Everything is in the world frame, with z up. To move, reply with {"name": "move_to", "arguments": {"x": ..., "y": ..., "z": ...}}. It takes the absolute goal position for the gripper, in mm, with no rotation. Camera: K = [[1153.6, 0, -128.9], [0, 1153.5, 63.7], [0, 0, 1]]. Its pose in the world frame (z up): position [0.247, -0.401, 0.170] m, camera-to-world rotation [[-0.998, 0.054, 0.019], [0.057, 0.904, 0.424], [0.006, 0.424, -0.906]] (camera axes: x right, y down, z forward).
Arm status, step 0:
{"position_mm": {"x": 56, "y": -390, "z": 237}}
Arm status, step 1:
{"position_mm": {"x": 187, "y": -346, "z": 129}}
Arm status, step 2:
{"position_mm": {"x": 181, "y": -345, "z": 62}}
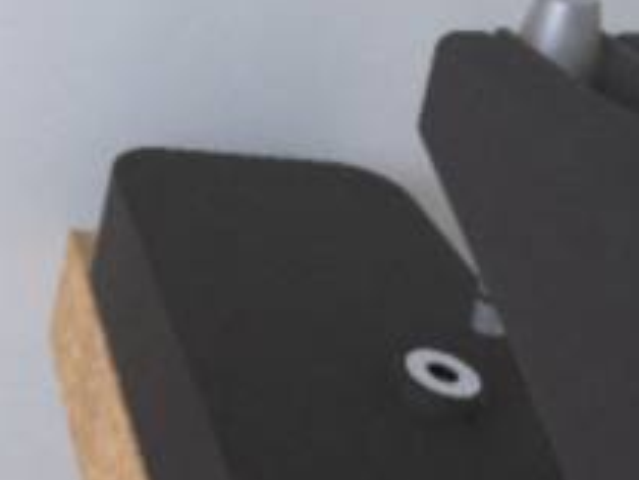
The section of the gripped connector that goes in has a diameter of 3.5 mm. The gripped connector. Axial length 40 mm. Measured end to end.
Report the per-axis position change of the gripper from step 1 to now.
{"x": -6, "y": 1, "z": -67}
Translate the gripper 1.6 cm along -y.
{"name": "move_to", "arguments": {"x": 181, "y": -361, "z": 62}}
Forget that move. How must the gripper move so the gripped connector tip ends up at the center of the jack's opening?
{"name": "move_to", "arguments": {"x": 183, "y": -336, "z": 59}}
